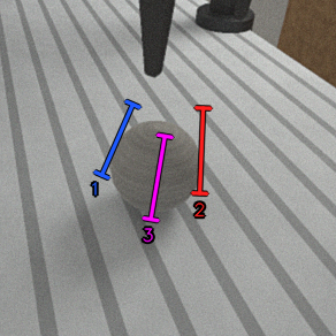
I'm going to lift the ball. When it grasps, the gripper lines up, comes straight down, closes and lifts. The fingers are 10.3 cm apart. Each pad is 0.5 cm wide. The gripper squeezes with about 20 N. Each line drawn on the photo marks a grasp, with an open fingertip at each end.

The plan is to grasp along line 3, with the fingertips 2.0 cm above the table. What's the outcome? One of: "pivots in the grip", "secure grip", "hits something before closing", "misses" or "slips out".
secure grip
